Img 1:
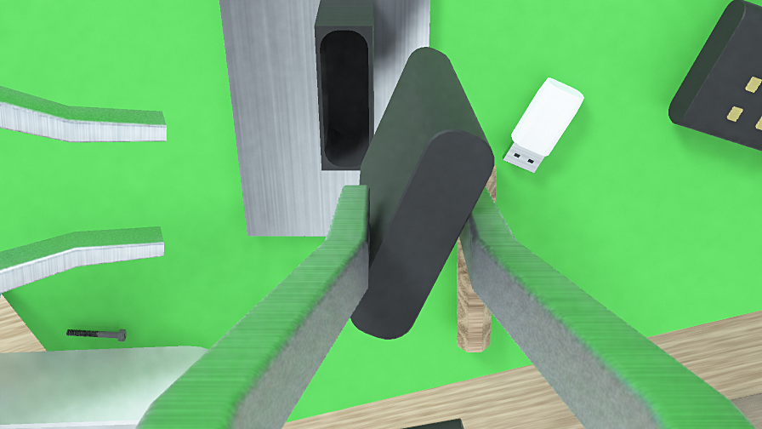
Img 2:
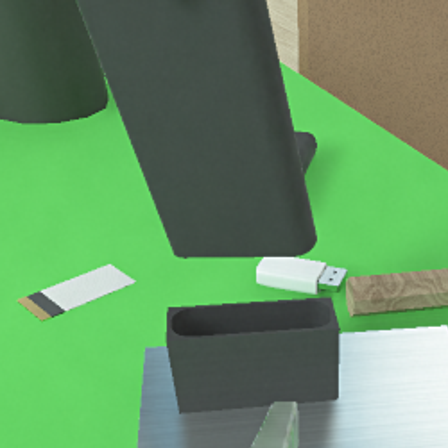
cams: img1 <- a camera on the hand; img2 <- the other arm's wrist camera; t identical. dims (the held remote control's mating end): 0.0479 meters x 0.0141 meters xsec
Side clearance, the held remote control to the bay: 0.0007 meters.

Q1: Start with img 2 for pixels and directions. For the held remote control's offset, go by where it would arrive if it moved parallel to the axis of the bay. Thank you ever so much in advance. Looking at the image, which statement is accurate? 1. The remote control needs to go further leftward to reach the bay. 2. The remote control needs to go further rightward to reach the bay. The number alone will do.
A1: 2
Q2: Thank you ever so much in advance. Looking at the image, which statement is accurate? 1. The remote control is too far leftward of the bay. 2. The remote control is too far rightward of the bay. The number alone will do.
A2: 1
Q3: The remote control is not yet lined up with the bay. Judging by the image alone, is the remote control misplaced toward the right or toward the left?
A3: Toward the left
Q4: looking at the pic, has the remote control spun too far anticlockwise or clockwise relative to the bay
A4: clockwise
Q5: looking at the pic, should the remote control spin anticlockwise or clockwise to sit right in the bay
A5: anticlockwise
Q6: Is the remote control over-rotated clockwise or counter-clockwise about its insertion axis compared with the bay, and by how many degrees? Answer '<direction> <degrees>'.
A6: clockwise 23
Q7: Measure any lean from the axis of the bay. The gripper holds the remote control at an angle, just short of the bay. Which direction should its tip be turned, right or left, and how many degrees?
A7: Left, 11 degrees
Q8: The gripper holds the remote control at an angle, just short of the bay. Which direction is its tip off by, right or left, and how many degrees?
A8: Right, 11 degrees
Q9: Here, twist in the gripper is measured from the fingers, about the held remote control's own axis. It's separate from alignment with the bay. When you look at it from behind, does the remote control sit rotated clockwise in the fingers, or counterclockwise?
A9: clockwise
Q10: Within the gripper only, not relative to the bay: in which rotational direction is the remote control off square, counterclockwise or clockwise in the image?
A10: Clockwise
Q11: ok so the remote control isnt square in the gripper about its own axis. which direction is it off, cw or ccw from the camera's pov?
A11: cw
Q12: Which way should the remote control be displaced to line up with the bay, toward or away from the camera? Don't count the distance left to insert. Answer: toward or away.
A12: toward
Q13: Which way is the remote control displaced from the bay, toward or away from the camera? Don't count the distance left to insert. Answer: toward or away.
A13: away
